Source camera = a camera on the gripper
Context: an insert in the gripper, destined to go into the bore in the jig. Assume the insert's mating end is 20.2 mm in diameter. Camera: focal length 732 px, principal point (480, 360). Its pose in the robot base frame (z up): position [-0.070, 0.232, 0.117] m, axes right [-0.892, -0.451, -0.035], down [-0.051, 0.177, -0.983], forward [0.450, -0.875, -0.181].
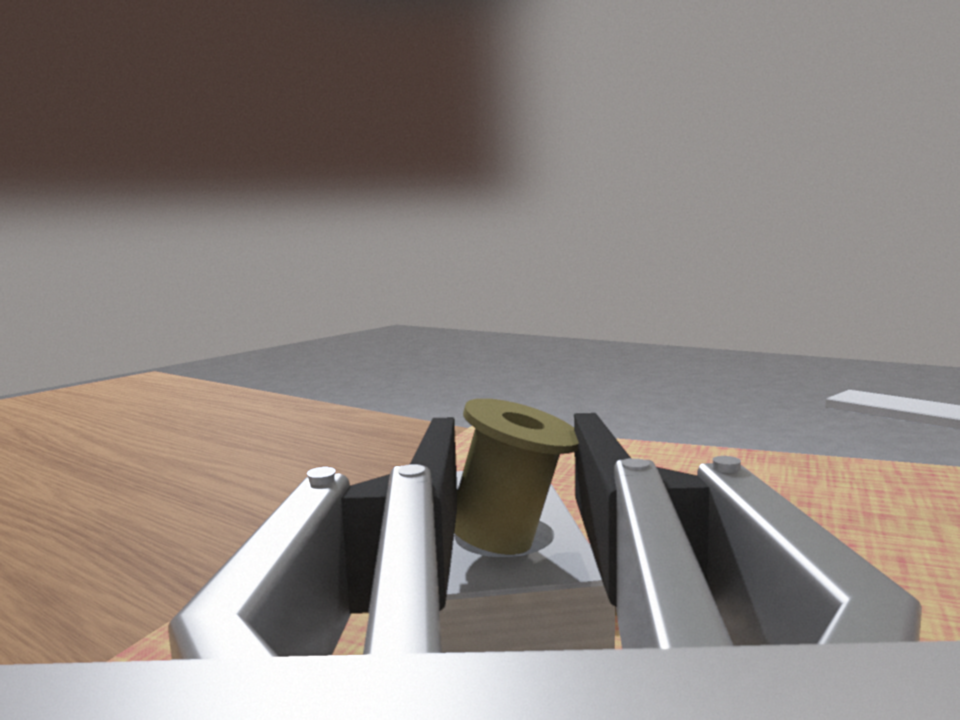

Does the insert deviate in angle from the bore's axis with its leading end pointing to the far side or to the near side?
far side

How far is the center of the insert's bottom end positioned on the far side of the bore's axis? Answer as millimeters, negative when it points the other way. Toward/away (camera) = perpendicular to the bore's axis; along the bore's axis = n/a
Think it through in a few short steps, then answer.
Leading end at (490, 531), bore at (504, 534)
Gap along the axis ≈ 4.8 mm
Pushed straight in, it lands at (491, 550)
Its miss has a component of 15.8 px to the near side
Scale that way ≈ 1.78 px/mm
Offset = 15.8 / 1.78 = 8.9 mm
=> -8.9

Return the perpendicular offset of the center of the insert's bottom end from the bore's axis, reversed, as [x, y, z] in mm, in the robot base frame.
[0.9, -9.4, 0.0]

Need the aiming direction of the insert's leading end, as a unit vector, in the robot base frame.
[0.28, 0.10, -0.95]

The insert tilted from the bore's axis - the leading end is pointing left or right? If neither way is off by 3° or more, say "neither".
left

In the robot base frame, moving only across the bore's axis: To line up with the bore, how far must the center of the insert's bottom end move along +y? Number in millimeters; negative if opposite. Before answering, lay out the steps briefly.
Move right ≈ 3.4 mm, along [-0.90, -0.44, 0.00]
Move to the far side ≈ 8.9 mm, along [0.44, -0.90, 0.00]
y: 3.4 × -0.44 + 8.9 × -0.9 = -9.5 mm
=> -9.5

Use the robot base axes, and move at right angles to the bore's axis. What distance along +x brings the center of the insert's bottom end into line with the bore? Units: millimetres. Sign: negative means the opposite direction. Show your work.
Move right ≈ 3.4 mm, along [-0.90, -0.44, 0.00]
Move to the far side ≈ 8.9 mm, along [0.44, -0.90, 0.00]
x: 3.4 × -0.9 + 8.9 × 0.44 = 0.9 mm
=> 0.9
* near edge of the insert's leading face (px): (490, 552)
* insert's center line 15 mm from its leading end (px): (507, 473)
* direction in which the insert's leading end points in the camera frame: [-0.26, 0.94, 0.21]
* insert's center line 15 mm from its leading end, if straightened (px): (488, 470)
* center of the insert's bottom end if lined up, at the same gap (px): (503, 516)
